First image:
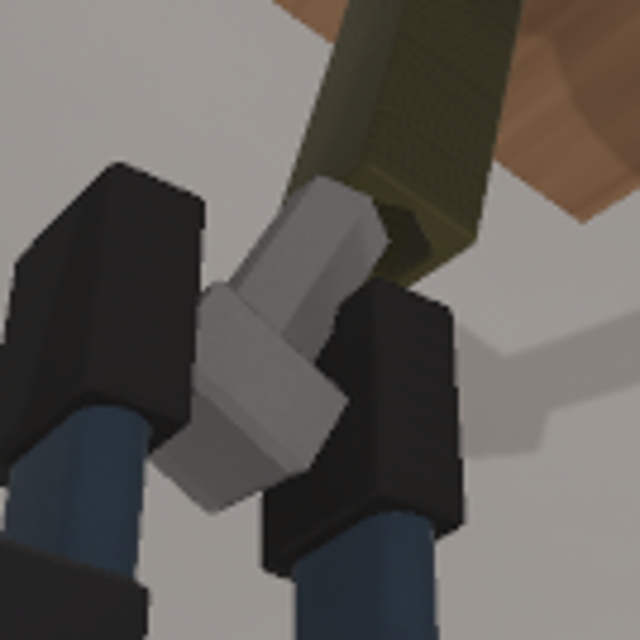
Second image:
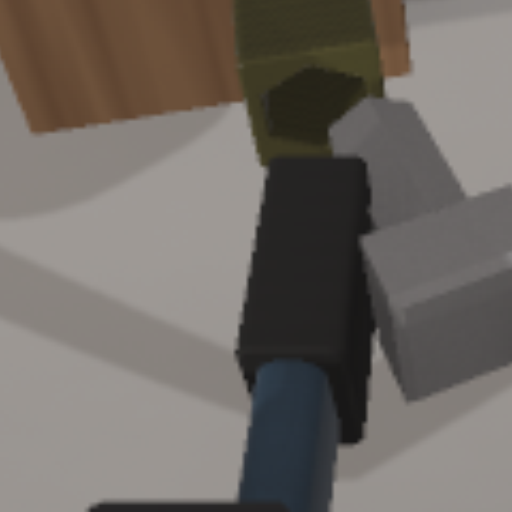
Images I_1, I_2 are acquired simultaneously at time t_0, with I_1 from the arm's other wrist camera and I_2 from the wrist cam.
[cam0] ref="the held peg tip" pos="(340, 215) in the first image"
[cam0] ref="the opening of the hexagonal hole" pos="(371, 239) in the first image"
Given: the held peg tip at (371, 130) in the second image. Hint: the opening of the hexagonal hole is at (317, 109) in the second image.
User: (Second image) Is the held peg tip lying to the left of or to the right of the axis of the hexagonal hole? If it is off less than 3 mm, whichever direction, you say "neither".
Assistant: Right

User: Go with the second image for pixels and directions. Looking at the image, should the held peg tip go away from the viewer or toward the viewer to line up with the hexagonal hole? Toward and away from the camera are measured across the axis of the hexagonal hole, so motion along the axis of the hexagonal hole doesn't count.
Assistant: Toward

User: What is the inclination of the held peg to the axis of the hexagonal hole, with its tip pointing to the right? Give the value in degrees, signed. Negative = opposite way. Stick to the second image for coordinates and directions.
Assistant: -12.7

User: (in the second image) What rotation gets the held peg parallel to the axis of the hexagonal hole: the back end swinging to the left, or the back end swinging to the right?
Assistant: Left

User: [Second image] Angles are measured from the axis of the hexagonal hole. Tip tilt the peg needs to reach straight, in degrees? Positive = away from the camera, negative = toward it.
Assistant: -4.8°

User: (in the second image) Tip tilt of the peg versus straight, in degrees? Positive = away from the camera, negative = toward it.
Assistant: +4.8°
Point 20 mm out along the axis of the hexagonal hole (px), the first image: (330, 394)
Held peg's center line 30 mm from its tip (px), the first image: (196, 429)
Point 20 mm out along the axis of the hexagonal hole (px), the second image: (335, 248)
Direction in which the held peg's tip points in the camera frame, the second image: [-0.40, -0.56, 0.73]
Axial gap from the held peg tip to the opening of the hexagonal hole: 2 mm
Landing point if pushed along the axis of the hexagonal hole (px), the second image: (369, 117)
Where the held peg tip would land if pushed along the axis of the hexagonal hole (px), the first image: (345, 200)
